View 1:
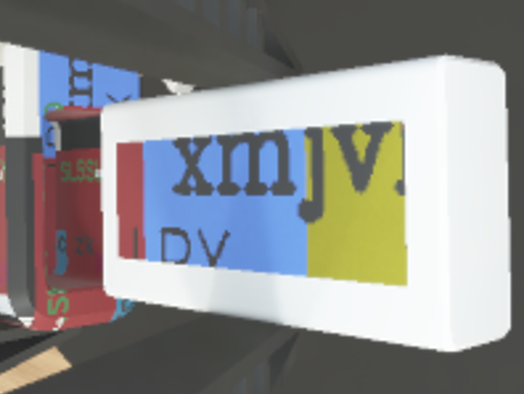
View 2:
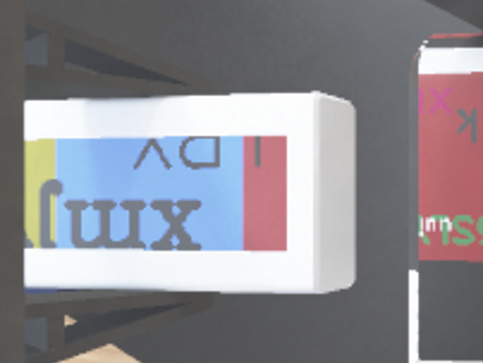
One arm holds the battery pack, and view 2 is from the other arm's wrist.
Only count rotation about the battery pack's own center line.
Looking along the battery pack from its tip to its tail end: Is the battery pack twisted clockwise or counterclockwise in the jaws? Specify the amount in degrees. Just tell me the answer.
0 degrees
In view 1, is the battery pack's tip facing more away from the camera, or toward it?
Away
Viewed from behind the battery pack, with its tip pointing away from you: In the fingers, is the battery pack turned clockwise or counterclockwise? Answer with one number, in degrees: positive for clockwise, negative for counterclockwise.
0
